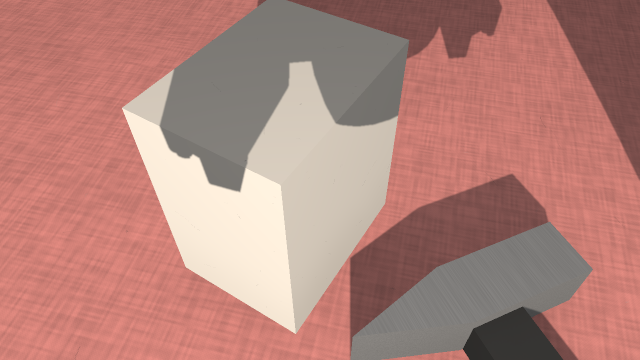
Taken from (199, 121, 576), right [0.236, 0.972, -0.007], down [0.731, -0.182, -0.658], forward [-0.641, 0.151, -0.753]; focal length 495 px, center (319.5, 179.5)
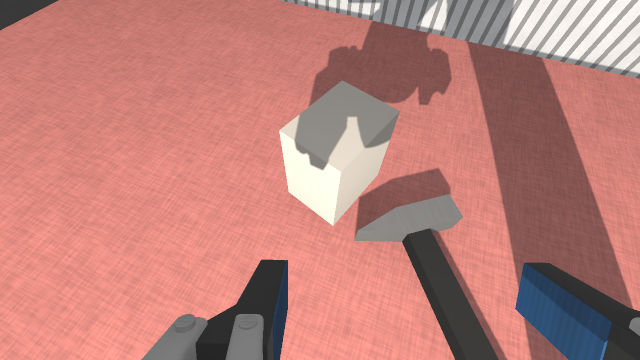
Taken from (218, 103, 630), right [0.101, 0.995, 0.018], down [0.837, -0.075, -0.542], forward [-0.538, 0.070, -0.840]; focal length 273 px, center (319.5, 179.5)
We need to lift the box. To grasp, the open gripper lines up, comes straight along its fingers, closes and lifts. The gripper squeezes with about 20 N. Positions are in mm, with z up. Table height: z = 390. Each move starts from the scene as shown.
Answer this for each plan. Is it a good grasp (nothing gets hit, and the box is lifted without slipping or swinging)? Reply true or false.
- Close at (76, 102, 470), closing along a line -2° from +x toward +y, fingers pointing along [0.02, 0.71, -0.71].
false
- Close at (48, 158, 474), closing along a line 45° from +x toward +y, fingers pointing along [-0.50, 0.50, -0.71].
true
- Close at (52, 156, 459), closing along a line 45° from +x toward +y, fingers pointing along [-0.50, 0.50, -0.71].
true
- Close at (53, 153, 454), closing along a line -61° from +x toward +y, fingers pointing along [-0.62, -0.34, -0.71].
false
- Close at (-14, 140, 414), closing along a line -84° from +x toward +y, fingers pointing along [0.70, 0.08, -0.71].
false
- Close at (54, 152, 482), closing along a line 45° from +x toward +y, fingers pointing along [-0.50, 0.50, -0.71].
true
